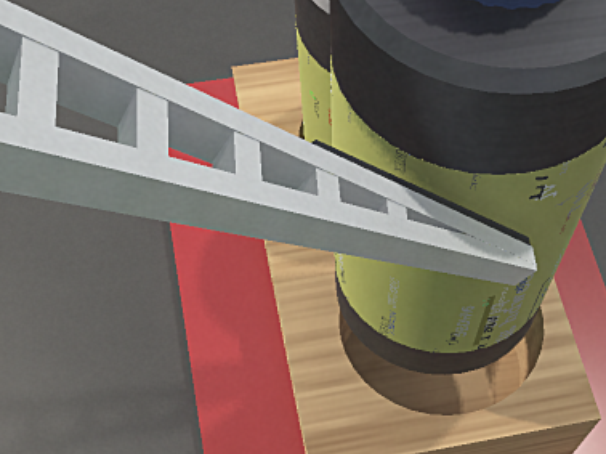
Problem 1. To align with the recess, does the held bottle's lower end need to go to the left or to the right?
right
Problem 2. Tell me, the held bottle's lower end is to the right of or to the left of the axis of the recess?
left
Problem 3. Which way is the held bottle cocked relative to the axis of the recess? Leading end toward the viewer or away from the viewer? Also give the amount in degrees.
0°
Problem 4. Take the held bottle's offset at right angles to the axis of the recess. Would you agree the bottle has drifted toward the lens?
No
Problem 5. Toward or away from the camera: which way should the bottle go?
Toward the camera
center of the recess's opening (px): (441, 321)
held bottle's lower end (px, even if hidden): (436, 288)
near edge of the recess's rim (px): (422, 412)
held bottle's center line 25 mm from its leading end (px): (450, 219)
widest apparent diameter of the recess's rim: 205 px
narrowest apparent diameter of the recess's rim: 178 px
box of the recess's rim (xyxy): [339, 235, 543, 415]
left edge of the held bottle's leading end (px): (346, 270)
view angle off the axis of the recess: 32°
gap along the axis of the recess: 11.3 mm
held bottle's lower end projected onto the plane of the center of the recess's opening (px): (431, 313)
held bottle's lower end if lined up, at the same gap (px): (447, 296)
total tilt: 0°
